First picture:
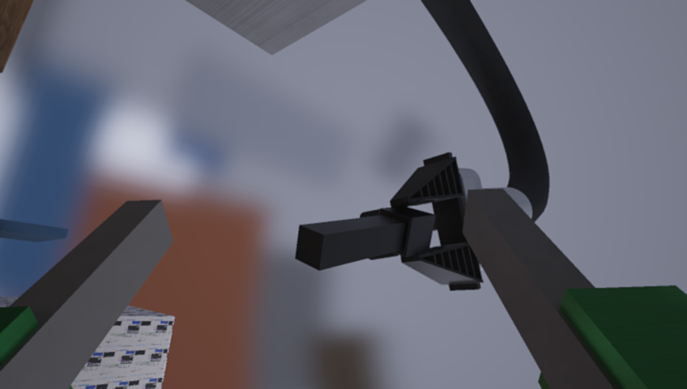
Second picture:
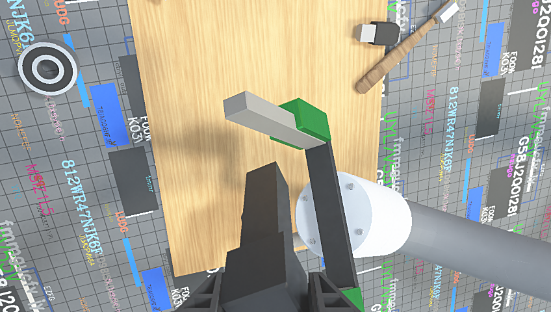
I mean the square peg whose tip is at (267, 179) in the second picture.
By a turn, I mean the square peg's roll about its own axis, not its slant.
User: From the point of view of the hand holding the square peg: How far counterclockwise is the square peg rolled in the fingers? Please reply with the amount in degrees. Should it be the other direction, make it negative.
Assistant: 24
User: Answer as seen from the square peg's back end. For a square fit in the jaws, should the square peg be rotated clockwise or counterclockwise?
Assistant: Clockwise
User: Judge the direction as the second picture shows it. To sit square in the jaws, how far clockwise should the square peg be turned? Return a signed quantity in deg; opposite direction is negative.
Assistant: 24
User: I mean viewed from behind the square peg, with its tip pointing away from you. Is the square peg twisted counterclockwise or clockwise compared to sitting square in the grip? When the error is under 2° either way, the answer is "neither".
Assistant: Counterclockwise
